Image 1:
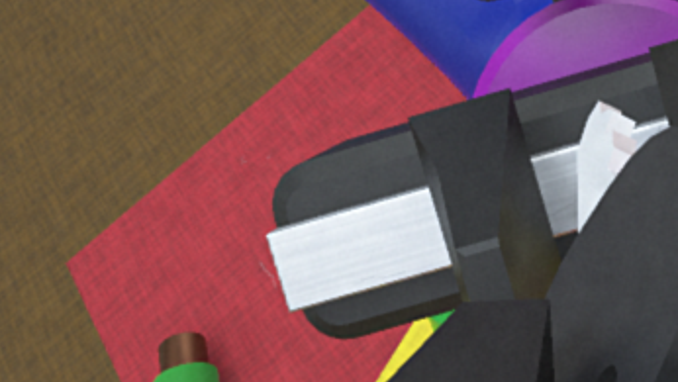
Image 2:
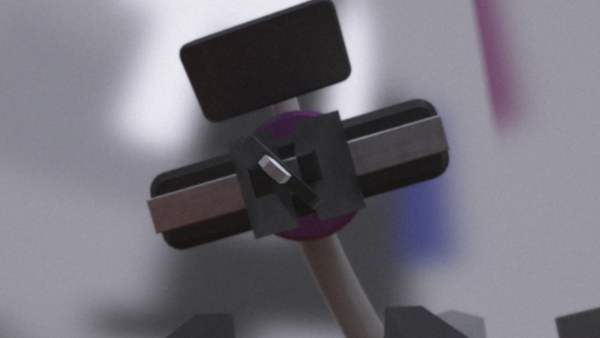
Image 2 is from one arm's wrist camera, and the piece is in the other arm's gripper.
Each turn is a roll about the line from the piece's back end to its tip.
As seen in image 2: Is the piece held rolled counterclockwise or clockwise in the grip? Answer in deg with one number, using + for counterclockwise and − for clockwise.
31
